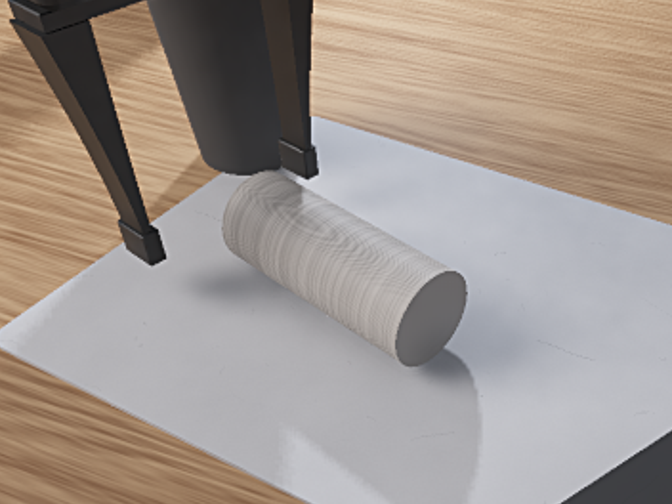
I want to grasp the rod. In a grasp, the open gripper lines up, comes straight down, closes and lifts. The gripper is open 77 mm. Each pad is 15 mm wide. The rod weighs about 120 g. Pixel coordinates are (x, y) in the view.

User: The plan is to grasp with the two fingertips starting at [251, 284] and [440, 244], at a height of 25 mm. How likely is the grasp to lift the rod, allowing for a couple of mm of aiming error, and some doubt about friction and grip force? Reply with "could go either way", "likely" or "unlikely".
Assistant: unlikely
